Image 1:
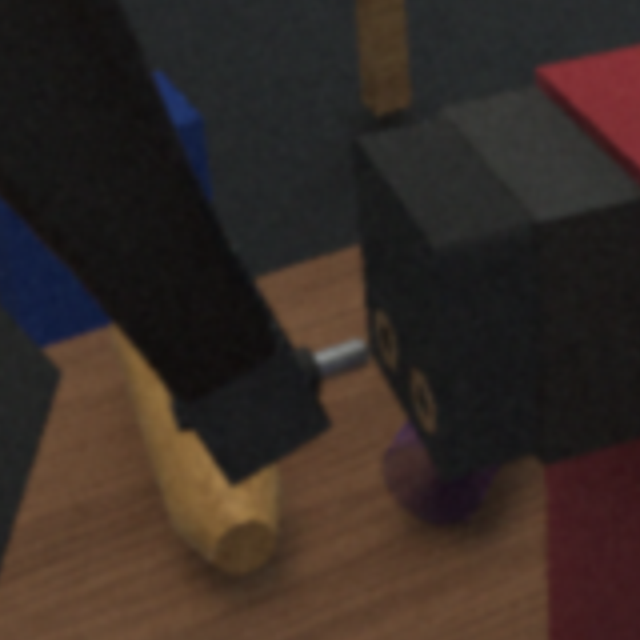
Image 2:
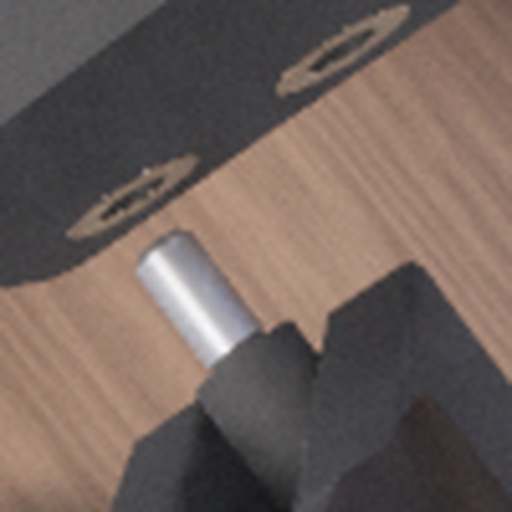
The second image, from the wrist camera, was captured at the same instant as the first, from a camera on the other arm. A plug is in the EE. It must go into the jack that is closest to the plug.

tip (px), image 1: (366,351)
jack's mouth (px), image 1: (386,339)
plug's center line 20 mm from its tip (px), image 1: (267,385)
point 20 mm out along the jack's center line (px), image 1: (283,366)
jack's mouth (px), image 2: (133,197)
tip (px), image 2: (157,244)
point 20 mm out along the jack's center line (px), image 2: (273,421)
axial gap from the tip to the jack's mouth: 0.36 cm
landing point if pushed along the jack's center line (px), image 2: (132,205)
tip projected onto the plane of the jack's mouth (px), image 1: (385,347)
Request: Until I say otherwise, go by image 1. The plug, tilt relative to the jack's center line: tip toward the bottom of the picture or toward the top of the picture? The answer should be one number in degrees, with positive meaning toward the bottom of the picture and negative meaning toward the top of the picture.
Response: -3
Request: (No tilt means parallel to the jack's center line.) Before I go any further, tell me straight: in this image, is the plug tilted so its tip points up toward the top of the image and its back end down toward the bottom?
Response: Yes
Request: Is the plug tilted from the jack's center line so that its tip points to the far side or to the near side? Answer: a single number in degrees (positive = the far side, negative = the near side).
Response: 4
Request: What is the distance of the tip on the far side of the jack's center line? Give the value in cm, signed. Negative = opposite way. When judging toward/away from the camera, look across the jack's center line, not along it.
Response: 0.25
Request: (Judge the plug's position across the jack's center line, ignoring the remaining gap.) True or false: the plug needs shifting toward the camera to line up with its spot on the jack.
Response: True
